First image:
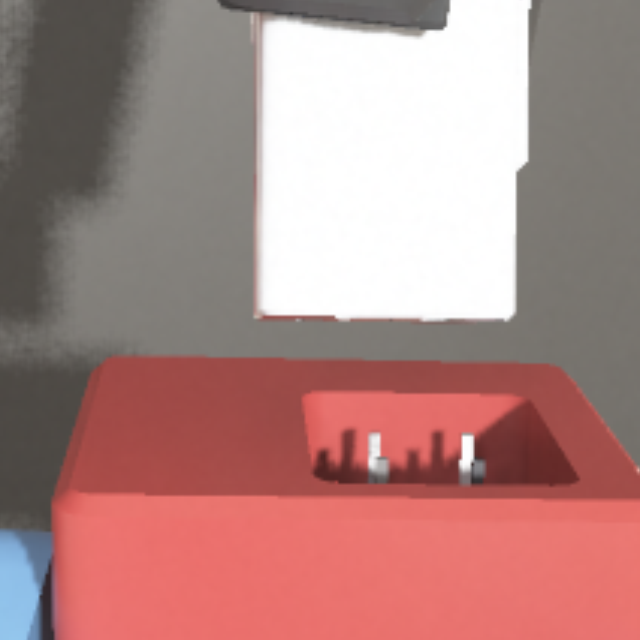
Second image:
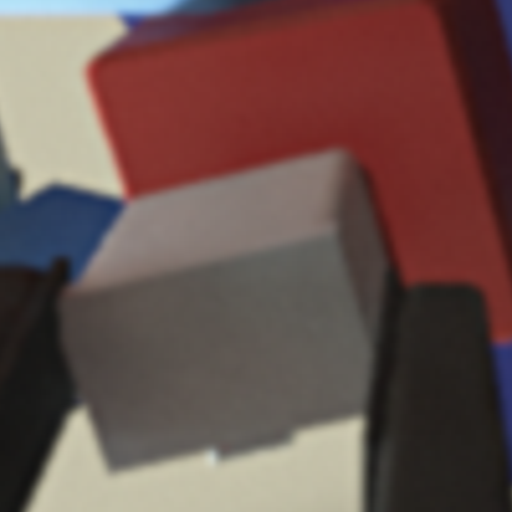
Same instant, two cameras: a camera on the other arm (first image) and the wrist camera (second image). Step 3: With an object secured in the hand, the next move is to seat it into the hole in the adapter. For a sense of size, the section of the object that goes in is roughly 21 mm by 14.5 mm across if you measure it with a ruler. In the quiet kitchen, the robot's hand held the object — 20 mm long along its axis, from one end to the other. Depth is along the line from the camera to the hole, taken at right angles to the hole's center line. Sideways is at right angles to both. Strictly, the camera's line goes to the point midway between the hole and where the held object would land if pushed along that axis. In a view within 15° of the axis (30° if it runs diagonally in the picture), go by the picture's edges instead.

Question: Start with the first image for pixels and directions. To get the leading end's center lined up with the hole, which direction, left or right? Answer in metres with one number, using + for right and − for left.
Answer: 0.0038
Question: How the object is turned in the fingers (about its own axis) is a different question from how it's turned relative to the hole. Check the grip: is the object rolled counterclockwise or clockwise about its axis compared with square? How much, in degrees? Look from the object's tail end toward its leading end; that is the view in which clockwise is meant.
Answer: 17° counterclockwise
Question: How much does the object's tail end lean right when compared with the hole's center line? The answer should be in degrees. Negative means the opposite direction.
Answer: -1
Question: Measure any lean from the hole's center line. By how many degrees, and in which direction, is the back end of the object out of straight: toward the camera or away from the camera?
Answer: 12°, away from the camera
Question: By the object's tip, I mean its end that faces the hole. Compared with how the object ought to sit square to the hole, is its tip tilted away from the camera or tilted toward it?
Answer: Toward it
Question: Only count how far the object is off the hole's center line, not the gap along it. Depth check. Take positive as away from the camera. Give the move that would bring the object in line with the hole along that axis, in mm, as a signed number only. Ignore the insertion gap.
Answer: -1.2
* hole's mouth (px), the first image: x=431, y=435
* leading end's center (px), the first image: x=374, y=319
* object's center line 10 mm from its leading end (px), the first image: x=376, y=154
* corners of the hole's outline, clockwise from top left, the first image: x=300, y=391, x=527, y=395, x=584, y=486, x=314, y=483
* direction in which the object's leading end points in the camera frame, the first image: [-0.02, 1.00, 0.08]
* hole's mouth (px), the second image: x=282, y=253
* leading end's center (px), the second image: x=260, y=248
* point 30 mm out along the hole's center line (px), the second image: x=146, y=432
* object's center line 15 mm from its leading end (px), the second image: x=231, y=325
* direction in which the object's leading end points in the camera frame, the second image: [0.03, -0.24, 0.97]
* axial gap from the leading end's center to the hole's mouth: 0.0069 m
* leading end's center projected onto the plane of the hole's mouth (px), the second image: x=286, y=215
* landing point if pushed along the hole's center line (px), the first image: x=370, y=427
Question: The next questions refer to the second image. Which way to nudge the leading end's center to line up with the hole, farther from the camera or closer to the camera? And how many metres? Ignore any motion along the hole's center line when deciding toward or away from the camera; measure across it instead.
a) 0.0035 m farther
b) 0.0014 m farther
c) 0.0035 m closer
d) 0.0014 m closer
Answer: a
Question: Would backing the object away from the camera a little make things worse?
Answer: No
